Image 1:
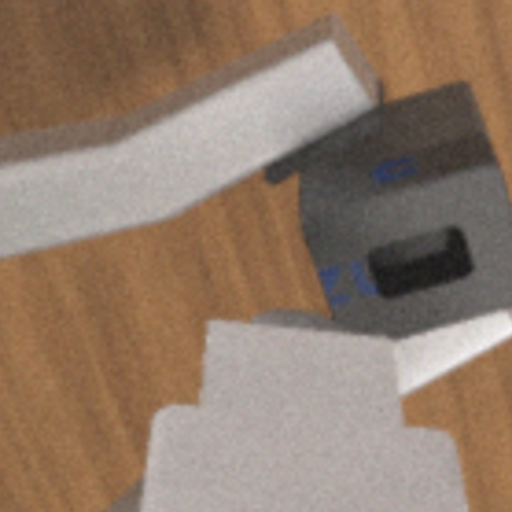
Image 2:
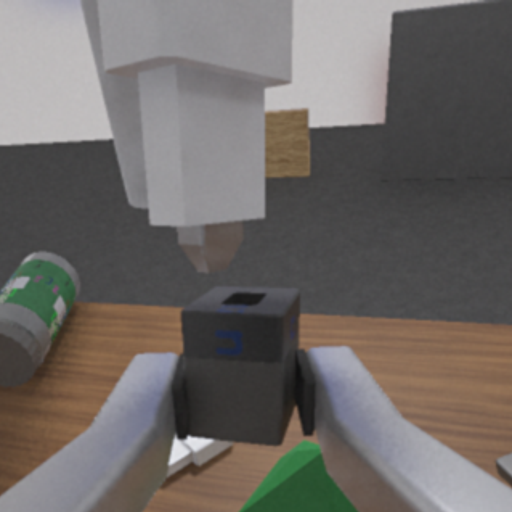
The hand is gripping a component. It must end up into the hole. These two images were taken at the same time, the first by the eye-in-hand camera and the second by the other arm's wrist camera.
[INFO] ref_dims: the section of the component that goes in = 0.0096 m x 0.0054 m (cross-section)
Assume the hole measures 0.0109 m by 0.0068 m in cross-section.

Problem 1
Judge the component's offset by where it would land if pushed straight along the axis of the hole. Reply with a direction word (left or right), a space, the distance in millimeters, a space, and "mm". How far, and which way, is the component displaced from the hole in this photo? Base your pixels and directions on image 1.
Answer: left 14 mm

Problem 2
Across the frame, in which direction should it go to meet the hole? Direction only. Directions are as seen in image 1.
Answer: right

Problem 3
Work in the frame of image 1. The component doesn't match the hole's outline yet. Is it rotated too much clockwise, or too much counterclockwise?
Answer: It's rotated too much clockwise.

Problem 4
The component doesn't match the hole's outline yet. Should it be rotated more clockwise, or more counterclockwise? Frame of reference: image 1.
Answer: It should be rotated more counterclockwise.

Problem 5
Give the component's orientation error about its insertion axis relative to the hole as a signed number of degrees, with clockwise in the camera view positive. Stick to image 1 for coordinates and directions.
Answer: 25.4°

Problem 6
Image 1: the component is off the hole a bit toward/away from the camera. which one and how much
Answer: away, 1 mm
